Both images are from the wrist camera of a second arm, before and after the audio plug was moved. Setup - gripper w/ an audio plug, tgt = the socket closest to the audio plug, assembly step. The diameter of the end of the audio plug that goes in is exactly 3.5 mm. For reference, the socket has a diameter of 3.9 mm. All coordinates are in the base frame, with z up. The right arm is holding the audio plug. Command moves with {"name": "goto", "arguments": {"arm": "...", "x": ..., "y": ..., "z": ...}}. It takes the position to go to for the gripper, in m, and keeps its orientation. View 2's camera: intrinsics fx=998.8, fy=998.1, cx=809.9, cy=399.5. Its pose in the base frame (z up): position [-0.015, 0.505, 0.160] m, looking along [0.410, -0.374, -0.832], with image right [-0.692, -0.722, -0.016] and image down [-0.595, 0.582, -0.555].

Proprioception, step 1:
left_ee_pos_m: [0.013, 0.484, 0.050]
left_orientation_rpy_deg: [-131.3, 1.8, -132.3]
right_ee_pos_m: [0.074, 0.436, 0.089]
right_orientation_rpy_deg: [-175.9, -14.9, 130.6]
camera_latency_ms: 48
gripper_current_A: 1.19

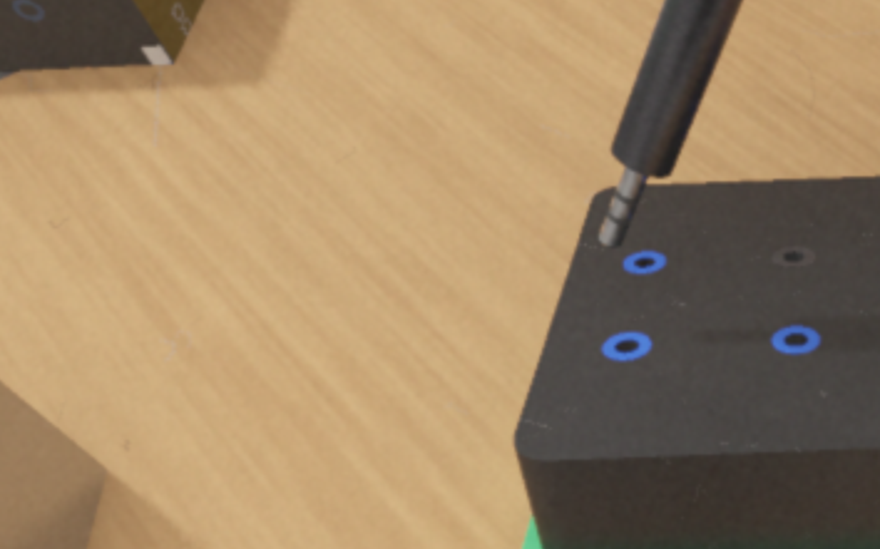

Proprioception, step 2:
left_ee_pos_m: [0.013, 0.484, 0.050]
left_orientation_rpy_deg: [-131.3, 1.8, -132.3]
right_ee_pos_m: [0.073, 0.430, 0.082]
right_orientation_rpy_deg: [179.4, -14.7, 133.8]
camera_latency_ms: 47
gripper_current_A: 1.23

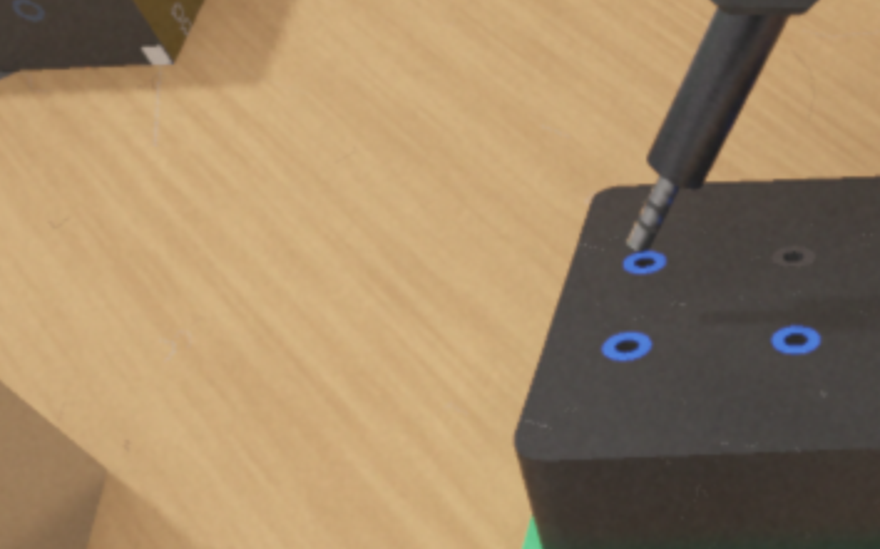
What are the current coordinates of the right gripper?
[0.073, 0.430, 0.082]
